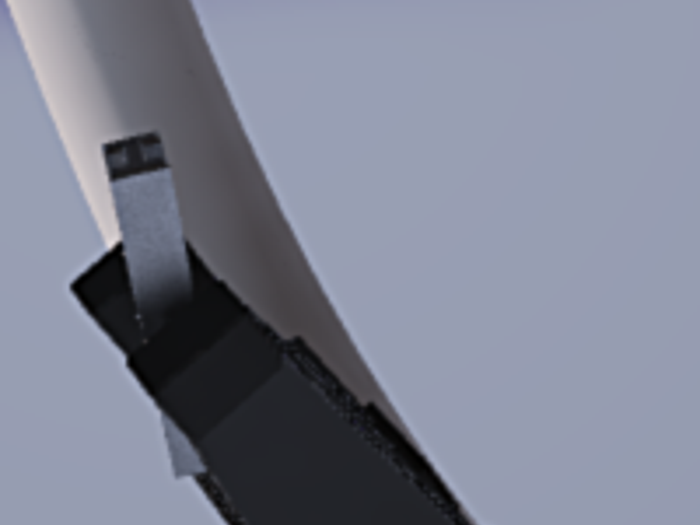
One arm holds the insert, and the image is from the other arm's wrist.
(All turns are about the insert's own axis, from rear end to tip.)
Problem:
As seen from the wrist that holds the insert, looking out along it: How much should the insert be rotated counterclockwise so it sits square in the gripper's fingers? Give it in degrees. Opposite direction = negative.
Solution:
-18

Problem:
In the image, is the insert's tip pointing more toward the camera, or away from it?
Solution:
toward

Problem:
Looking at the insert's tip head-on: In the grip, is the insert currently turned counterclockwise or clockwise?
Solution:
clockwise
